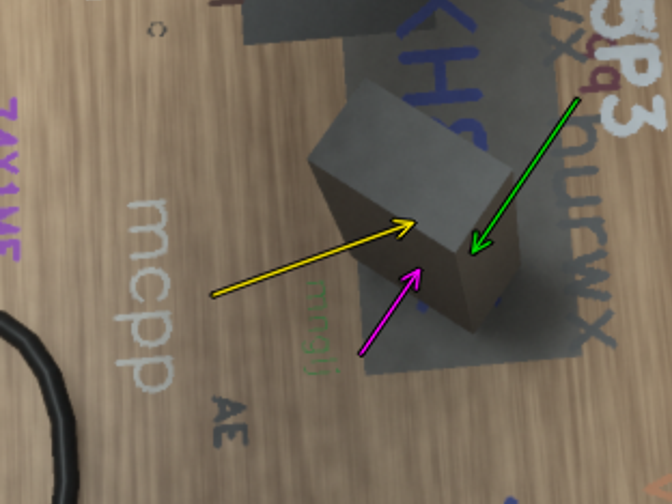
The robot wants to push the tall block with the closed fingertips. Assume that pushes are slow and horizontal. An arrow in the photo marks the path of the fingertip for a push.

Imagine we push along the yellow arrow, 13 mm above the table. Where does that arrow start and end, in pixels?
From [213, 295] to [412, 222]

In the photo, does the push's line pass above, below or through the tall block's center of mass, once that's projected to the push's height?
Above it

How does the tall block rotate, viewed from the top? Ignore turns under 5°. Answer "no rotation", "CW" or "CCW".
CW
